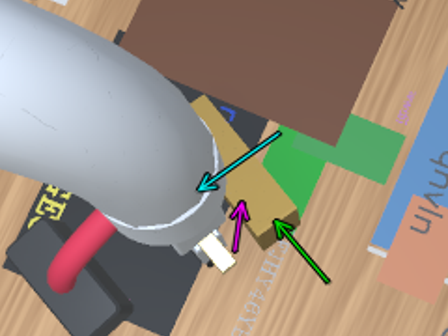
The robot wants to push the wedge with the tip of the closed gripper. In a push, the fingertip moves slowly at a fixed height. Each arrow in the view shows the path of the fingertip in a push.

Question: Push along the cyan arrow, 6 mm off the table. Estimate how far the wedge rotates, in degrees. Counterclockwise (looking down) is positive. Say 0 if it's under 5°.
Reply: 52
